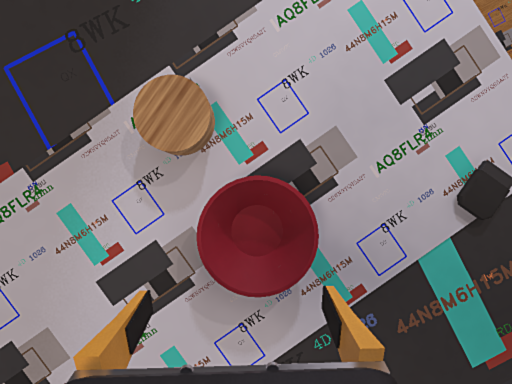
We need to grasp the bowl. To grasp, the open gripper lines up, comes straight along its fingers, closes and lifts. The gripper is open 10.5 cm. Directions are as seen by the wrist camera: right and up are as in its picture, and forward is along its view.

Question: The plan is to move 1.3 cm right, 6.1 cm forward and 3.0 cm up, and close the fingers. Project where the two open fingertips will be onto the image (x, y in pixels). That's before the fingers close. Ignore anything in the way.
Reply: (196, 235) and (318, 232)

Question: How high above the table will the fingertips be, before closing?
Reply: 1.7 cm

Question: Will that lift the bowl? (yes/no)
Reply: yes

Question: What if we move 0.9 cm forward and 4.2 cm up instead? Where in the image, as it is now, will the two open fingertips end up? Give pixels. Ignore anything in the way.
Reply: (157, 230) and (318, 227)

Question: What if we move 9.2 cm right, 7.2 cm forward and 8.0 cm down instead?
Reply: (287, 356) and (403, 352)

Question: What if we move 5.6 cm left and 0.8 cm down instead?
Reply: (61, 314) and (232, 309)
